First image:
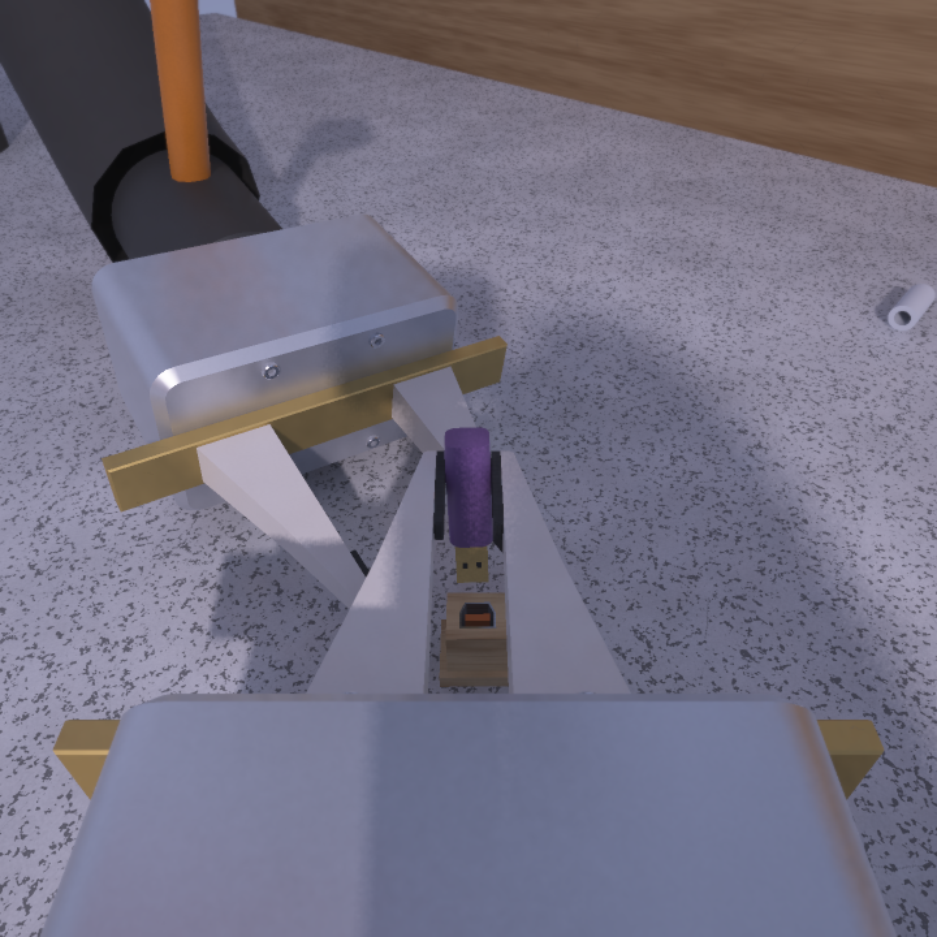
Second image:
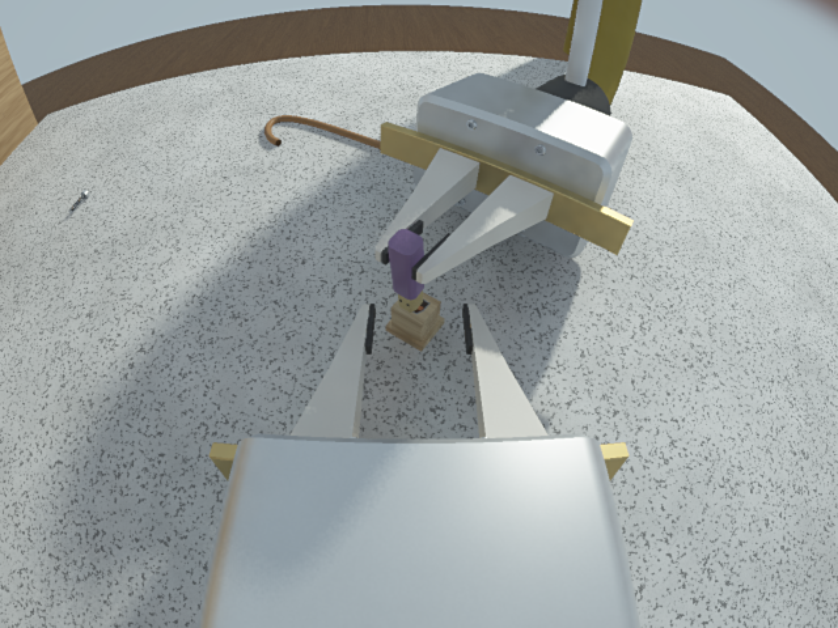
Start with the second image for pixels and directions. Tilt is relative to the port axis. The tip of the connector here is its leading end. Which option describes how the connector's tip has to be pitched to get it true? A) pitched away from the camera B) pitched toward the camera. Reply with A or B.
B
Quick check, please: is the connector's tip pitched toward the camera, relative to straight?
No
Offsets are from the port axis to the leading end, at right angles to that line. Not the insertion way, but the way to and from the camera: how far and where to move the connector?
6.2 mm farther from the camera
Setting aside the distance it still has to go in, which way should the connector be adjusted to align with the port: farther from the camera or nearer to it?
Farther
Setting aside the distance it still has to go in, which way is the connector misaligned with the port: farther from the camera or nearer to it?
Nearer
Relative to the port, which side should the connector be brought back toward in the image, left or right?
Right
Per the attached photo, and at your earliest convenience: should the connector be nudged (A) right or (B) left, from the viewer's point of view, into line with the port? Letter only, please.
A
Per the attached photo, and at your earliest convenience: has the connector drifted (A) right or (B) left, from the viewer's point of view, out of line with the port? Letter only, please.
B
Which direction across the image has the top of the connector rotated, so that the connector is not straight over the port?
Left
